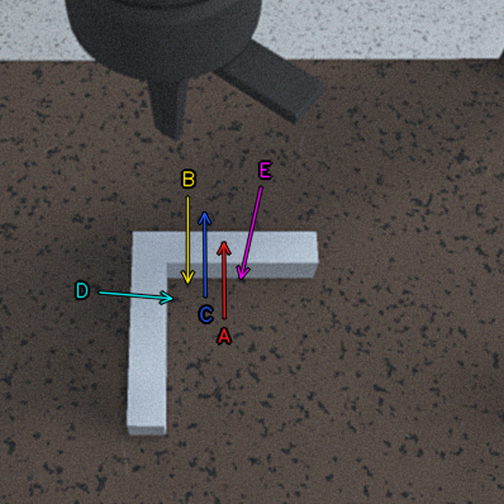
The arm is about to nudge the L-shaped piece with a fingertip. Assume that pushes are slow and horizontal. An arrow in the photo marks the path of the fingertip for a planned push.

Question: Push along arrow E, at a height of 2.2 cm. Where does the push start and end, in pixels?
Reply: From [260, 187] to [241, 277]

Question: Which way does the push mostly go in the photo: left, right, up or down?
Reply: down

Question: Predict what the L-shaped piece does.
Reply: It slides, and turns clockwise by about 15° (seen from above).
